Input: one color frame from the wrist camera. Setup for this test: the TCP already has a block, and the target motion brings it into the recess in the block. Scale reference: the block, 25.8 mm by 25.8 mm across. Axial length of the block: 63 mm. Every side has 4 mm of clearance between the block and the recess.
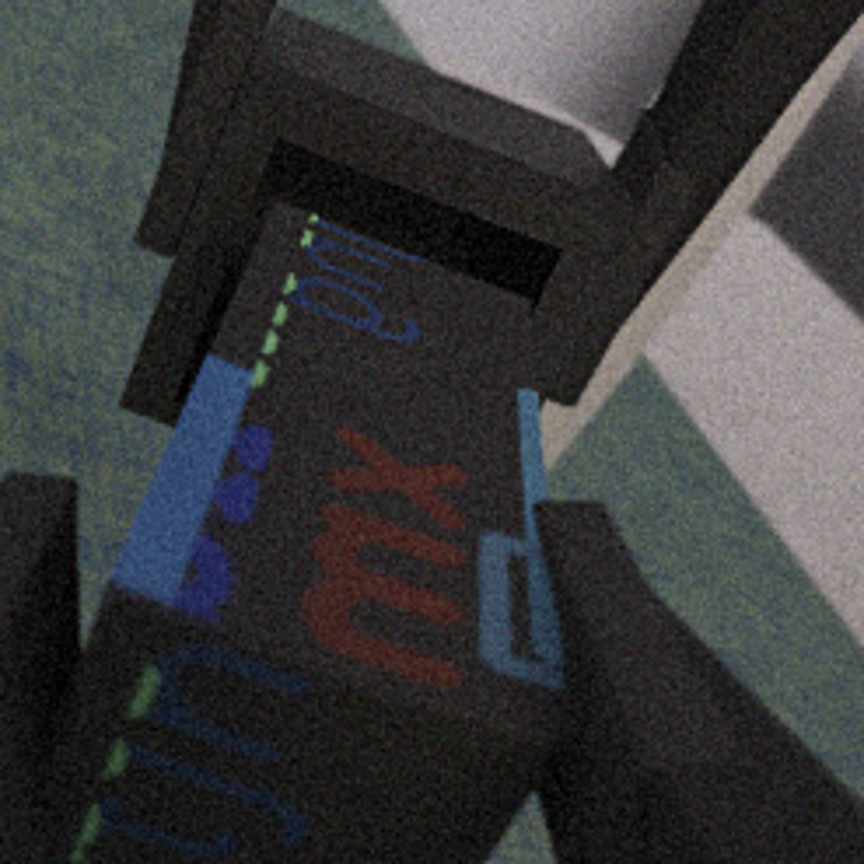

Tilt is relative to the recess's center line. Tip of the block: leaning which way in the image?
Right
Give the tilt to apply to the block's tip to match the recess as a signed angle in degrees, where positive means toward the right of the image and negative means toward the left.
-4°
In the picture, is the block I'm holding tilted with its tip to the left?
No
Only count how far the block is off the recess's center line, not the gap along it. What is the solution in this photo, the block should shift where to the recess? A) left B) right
B
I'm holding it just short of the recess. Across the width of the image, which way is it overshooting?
To the left.
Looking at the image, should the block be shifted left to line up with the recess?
No
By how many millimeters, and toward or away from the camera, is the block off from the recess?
3.5 mm toward the camera.
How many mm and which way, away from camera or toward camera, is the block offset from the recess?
3.5 mm toward the camera.
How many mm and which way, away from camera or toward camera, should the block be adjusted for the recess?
3.5 mm away from the camera.
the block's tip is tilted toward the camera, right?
yes
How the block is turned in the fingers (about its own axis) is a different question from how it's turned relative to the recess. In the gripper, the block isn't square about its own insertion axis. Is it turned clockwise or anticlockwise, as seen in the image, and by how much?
clockwise, 18°
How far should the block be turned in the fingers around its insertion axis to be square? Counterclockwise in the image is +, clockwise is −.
18°
